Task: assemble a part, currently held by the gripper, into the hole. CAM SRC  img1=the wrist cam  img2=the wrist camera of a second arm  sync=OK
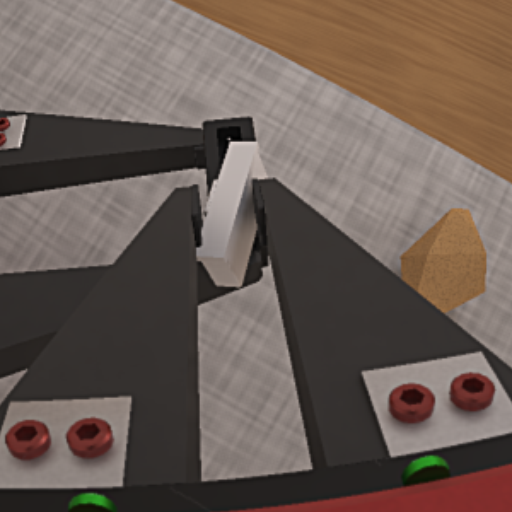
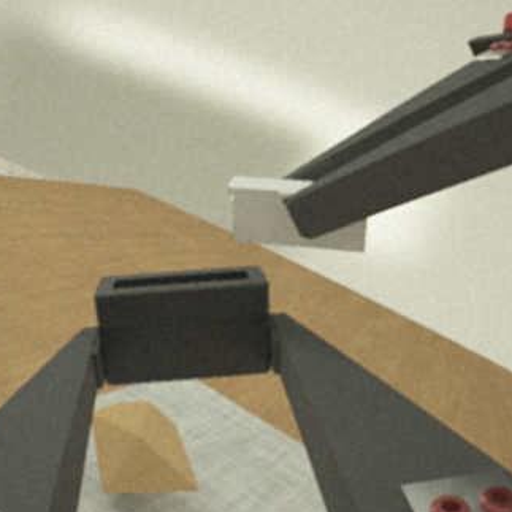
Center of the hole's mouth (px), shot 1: [232, 165]
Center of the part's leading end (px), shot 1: [244, 231]
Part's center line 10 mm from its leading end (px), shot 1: [232, 207]
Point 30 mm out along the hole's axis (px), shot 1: [225, 85]
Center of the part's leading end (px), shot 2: [299, 241]
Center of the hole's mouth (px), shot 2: [180, 279]
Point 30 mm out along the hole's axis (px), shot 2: [172, 156]
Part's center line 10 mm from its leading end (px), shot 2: [300, 203]
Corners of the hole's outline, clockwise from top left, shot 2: [114, 280], [246, 270], [250, 278], [112, 289]
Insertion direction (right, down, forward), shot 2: [0.05, 0.92, 0.38]
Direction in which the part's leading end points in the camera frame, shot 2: [0.04, 0.81, 0.58]
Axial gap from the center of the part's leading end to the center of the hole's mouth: 7 mm
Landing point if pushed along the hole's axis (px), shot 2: [299, 270]
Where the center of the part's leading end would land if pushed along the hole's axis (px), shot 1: [245, 248]
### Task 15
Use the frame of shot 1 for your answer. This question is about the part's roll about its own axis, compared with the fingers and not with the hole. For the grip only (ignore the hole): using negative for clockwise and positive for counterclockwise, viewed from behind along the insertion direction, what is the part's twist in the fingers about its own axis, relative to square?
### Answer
-19°
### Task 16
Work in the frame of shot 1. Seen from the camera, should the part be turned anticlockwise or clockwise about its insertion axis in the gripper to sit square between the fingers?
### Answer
Anticlockwise
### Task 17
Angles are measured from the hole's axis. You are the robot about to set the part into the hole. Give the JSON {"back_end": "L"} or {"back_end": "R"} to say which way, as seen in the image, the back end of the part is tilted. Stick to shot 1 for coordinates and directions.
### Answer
{"back_end": "L"}
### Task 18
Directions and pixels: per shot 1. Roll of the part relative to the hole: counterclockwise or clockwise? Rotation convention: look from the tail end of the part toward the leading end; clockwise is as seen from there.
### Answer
Clockwise
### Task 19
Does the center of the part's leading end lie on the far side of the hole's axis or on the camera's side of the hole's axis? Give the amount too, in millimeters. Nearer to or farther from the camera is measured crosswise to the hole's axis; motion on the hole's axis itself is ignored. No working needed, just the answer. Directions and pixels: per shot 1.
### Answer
30 mm to the camera's side
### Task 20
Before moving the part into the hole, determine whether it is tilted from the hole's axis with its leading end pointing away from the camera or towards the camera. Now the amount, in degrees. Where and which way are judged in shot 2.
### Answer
13 deg away
